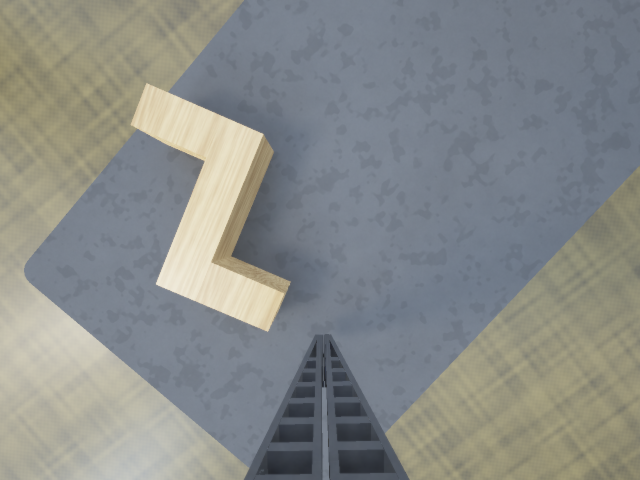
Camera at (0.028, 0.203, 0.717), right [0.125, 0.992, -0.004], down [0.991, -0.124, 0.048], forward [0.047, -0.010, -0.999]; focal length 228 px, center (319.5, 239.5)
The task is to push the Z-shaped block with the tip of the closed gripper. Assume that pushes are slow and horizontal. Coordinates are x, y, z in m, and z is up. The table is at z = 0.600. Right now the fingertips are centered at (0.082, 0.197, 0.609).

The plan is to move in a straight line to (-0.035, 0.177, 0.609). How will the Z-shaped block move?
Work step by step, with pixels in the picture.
The push goes from (323, 342) to (249, 99).
In the picture, it goes mostly up.
The center of mass is at (220, 212).
The push's line passes right of the center of mass.
Pushing up, right of the center of mass, turns it counterclockwise.
Answer: It slides, and turns counterclockwise by about 15° (seen from above).

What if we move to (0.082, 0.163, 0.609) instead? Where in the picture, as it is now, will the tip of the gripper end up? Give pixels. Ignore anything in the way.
(254, 351)
